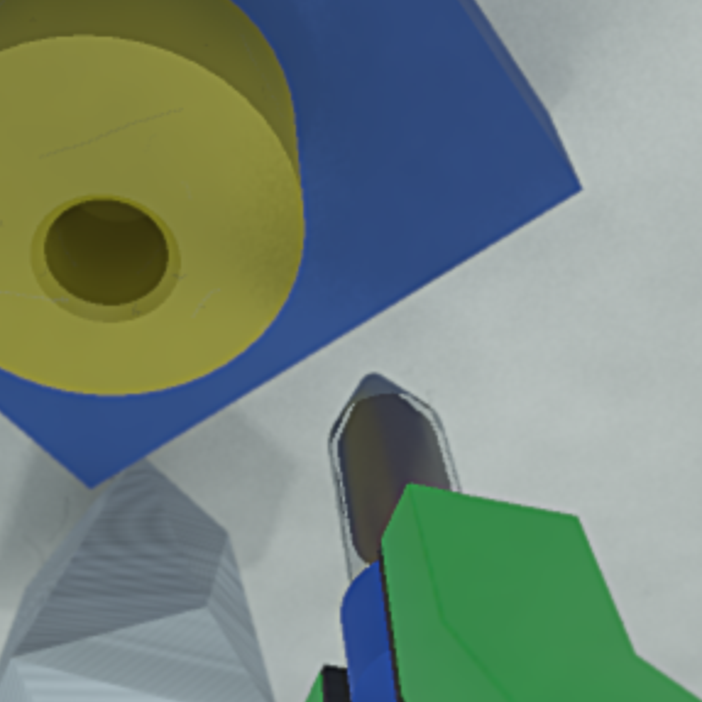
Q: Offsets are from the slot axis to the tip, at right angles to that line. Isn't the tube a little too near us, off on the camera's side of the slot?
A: No
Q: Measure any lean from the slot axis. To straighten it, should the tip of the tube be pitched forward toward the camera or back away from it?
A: The tip should be pitched forward toward the camera.
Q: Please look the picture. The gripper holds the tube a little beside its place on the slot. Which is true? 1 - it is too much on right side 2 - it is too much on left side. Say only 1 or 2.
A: 1
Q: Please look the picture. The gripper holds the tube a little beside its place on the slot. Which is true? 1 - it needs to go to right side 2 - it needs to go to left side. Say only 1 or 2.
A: 2
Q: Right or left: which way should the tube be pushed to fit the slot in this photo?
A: It should be pushed to the left.
